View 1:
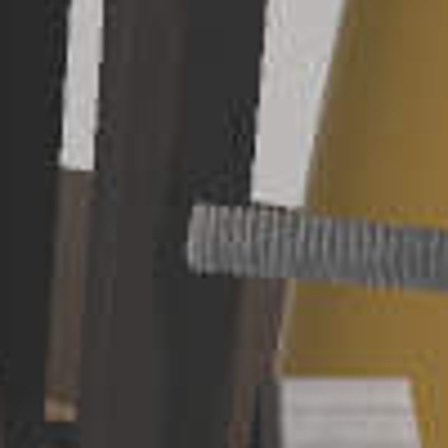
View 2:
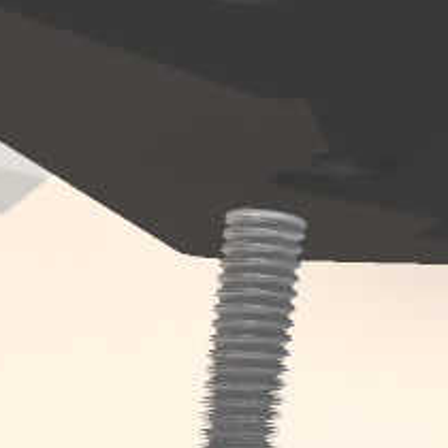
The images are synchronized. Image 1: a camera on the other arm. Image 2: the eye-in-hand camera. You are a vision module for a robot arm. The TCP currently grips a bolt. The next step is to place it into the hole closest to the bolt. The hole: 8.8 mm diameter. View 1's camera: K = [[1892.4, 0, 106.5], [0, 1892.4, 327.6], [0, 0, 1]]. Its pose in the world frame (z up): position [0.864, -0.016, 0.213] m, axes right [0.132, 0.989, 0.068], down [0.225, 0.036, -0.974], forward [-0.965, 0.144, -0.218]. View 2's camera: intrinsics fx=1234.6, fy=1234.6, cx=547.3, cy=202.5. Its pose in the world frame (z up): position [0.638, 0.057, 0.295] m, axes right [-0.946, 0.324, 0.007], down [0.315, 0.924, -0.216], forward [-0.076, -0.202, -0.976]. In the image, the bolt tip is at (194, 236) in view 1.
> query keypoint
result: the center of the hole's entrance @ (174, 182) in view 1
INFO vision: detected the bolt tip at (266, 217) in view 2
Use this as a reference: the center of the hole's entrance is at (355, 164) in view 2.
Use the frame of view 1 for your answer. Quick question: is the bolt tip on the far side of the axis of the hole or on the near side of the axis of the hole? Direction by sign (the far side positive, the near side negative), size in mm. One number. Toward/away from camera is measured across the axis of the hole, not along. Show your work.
View 1: tip at (194, 236), hole at (174, 182)
View 2: tip at (266, 217), hole at (355, 164)
Let g be the gap along the axis, d the offset away from view 1's camera, and s the offset downward in view 1
s ≈ 6.0 mm
In view 1 it looks 2.9 mm out along the axis: 0.98 g + 0.17 d = 2.9
In view 2 it looks -8.2 mm across the axis (right is positive): 1.0 d = -8.2
Solving: g = 4.4 mm, d = -8.2 mm
Final answer: -8.2
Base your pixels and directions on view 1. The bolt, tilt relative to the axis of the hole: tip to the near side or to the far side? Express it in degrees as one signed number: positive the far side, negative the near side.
3
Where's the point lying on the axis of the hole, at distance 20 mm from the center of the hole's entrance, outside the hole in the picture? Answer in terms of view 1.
(342, 199)
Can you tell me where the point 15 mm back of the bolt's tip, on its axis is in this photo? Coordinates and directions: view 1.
(324, 249)
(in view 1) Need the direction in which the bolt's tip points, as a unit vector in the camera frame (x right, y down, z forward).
[-0.96, -0.11, 0.25]
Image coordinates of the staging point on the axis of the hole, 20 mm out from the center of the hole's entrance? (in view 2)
(342, 376)
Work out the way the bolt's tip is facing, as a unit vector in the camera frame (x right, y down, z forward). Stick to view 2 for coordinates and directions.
[0.07, -0.97, 0.23]
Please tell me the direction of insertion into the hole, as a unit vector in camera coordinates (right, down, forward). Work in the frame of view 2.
[0.02, -0.98, 0.22]
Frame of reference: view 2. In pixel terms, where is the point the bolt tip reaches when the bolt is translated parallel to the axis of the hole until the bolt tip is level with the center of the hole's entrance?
(269, 173)
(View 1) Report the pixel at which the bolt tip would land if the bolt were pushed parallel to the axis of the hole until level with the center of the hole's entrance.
(156, 232)
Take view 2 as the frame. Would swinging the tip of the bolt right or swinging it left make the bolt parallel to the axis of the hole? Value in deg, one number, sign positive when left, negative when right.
3
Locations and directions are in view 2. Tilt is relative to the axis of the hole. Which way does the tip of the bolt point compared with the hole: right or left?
Right
